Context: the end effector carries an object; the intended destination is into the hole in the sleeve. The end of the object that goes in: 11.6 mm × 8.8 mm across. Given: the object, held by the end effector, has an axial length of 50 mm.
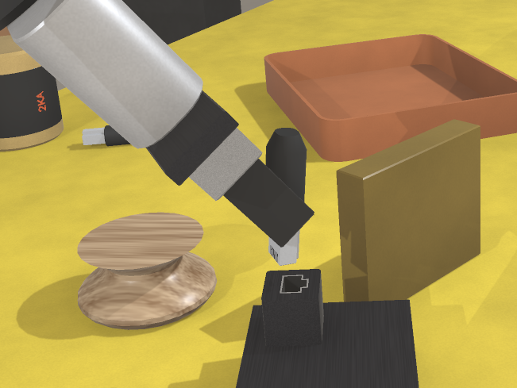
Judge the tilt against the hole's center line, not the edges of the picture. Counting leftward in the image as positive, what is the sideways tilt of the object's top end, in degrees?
-6°
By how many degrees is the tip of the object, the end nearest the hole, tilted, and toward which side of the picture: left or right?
6° to the left
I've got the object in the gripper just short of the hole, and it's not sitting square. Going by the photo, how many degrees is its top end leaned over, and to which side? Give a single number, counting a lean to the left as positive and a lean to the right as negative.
-6°
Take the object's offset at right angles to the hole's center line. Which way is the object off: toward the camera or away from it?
Away from the camera, 1.7 mm.
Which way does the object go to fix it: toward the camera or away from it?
Toward the camera, 1.7 mm.
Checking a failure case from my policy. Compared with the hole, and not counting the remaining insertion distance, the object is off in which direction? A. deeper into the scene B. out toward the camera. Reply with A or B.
A
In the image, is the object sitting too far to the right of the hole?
No
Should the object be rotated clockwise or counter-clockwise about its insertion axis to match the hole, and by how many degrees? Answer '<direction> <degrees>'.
clockwise 26
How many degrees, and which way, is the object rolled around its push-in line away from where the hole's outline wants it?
26° counterclockwise.
